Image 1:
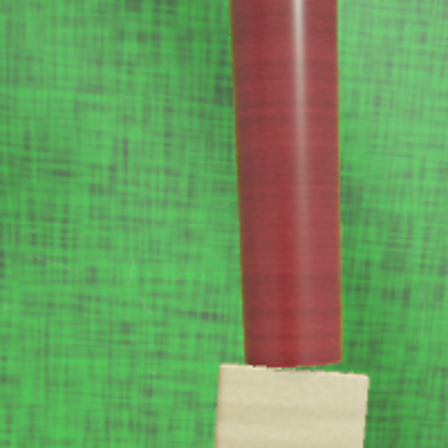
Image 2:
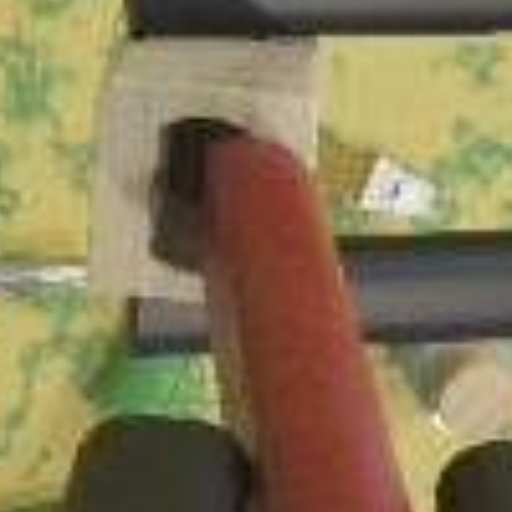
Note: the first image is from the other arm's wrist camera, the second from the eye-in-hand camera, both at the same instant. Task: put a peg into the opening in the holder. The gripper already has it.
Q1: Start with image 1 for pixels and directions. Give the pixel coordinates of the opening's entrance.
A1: [295, 369]
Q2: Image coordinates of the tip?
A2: [293, 360]
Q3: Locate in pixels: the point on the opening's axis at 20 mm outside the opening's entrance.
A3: [305, 241]
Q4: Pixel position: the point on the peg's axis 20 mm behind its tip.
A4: [289, 225]
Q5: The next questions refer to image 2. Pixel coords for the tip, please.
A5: [245, 208]
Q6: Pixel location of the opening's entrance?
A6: [200, 197]
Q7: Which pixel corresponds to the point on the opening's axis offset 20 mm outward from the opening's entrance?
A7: [188, 252]
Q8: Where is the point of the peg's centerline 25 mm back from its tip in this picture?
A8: [266, 309]
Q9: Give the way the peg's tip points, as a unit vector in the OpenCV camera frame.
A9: [-0.11, -0.47, 0.88]
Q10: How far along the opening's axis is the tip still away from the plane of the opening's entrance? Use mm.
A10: 1.4 mm
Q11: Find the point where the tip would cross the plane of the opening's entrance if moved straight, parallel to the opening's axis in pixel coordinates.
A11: [246, 204]
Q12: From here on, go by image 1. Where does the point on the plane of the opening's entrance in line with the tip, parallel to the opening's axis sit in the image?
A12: [292, 369]
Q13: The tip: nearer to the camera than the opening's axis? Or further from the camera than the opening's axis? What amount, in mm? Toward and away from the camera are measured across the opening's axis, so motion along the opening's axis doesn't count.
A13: 4.7 mm nearer
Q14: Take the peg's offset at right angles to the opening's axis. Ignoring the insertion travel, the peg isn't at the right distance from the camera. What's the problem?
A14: It's too close to the camera.
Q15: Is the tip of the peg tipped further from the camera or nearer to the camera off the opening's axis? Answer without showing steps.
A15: further
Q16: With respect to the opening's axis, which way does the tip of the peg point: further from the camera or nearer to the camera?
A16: further
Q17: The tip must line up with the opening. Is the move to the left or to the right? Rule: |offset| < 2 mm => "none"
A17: none
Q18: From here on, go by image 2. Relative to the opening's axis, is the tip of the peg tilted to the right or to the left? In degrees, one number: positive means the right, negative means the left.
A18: -7
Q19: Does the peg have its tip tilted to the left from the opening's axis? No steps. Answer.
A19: yes
